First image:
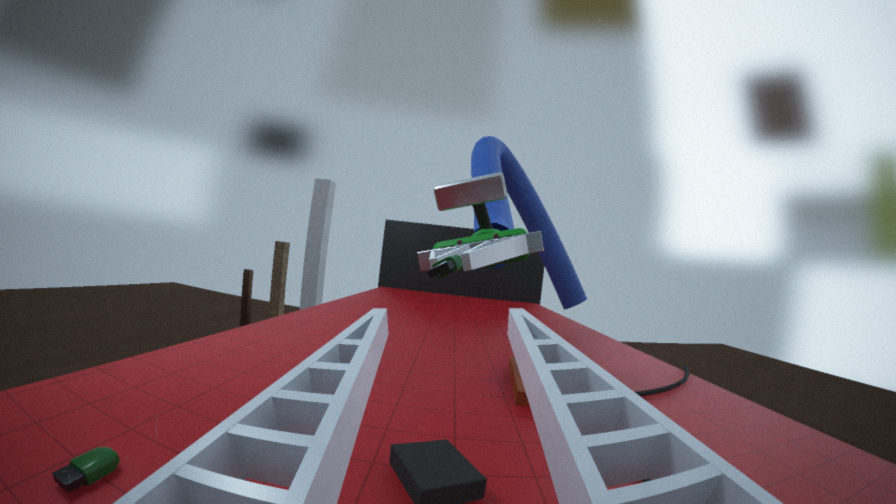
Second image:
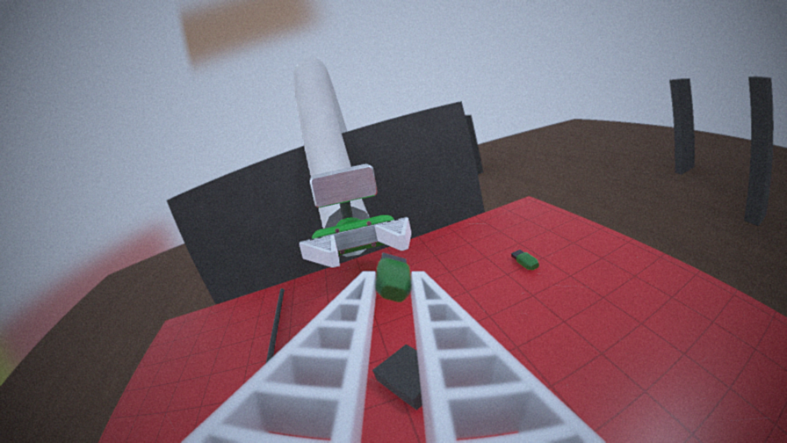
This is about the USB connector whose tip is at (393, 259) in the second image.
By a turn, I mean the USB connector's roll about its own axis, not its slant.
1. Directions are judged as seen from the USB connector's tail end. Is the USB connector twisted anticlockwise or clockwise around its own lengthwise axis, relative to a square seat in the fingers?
clockwise
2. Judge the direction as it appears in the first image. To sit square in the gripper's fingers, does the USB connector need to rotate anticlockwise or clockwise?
clockwise
